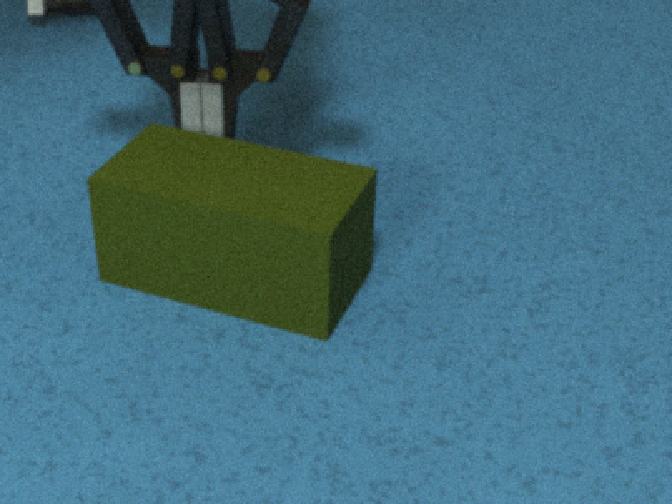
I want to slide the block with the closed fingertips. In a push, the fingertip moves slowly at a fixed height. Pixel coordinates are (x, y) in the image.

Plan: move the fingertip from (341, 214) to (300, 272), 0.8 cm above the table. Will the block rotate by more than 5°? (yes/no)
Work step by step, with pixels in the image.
In the image, it goes mostly down.
The center of mass is at (234, 226). Projected to the push's height, it's at (235, 256).
The push's line passes right of the center of mass.
Pushing down, right of the center of mass, turns it clockwise.
Answer: yes
